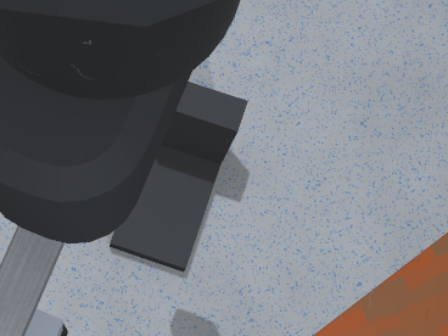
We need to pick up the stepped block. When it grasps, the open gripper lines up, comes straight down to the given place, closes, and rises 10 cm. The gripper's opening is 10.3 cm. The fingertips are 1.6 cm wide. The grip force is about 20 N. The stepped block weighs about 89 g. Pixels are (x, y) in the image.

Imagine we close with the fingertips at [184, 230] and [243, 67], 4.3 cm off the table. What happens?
It's held firmly, and lifts cleanly.
